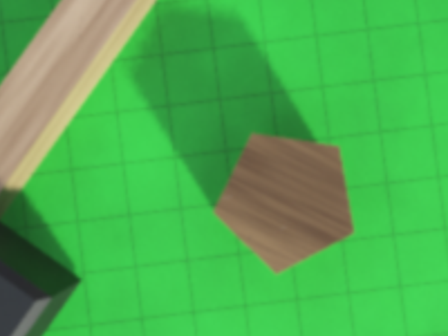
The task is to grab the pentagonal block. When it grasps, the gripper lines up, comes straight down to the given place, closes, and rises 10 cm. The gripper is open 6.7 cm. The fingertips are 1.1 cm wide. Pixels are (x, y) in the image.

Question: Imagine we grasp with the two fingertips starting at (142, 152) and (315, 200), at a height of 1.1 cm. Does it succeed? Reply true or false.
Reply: false
